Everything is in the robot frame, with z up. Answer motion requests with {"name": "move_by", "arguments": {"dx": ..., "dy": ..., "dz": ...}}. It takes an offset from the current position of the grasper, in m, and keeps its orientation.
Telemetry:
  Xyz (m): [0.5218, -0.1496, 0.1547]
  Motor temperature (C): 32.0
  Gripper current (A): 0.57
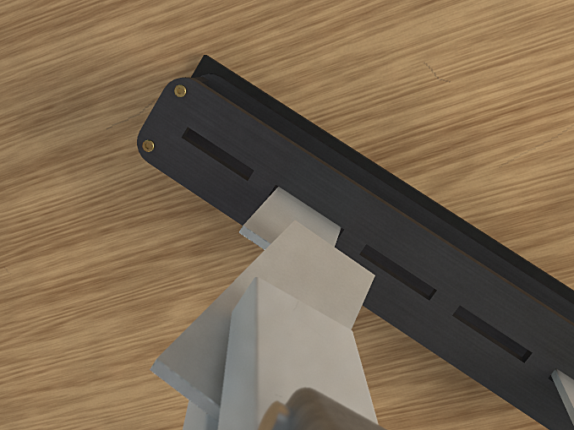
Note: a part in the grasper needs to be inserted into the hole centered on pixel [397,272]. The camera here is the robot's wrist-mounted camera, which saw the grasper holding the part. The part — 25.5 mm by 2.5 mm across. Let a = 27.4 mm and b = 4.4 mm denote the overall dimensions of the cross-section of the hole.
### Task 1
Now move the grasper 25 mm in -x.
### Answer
{"name": "move_by", "arguments": {"dx": -0.0250, "dy": 0.0000, "dz": 0.0000}}
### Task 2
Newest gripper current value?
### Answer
0.57 A
